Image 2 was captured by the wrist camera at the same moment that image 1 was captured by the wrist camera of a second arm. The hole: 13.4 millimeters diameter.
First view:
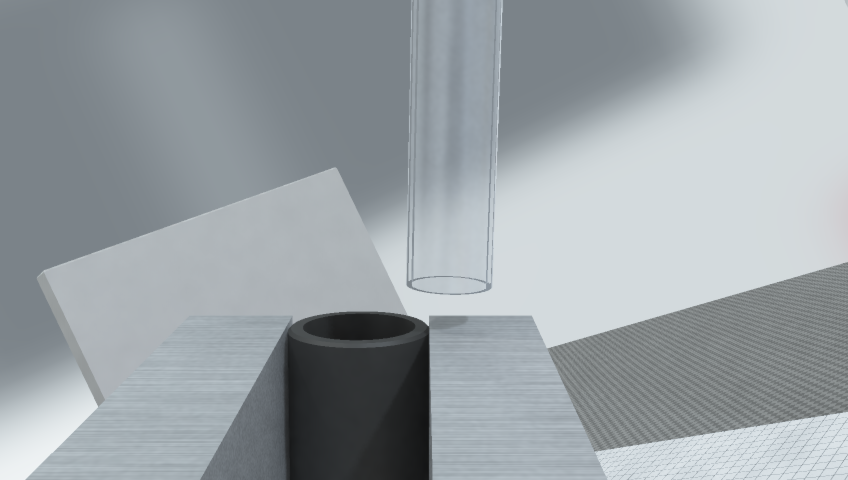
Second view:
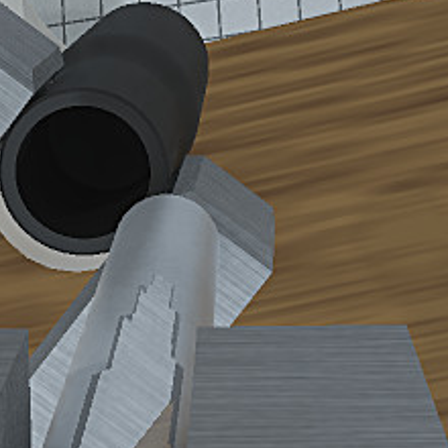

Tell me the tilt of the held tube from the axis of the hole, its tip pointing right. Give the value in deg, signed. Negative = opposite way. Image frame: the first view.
-0.9

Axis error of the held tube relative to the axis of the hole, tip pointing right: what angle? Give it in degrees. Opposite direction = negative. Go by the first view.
-0.9

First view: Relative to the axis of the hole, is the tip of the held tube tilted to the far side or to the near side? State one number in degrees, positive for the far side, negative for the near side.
1.6

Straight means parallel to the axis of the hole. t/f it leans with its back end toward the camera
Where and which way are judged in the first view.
true
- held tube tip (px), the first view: (449, 284)
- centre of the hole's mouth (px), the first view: (359, 326)
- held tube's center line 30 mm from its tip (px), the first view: (456, 24)
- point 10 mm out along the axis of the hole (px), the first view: (359, 243)
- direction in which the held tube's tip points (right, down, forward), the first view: [-0.02, 0.99, 0.17]
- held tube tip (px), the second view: (167, 246)
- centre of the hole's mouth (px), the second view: (82, 172)
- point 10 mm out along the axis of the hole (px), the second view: (73, 189)
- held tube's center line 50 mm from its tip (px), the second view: (132, 411)
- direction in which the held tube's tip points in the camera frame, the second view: [-0.02, -0.19, 0.98]
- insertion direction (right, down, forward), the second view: [-0.03, -0.16, 0.99]
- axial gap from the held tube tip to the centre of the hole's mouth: 5.0 mm
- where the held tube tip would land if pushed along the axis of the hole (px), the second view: (169, 236)
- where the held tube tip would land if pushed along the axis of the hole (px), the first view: (448, 326)

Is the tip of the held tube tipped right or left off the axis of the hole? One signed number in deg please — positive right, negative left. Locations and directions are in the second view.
0.2

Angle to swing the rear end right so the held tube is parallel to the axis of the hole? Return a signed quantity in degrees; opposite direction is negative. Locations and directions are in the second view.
0.2

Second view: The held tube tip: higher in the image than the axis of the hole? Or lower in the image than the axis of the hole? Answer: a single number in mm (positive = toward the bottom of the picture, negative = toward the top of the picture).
6.4

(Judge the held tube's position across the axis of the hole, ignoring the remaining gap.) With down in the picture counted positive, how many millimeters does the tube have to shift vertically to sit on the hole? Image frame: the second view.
-6.4 mm
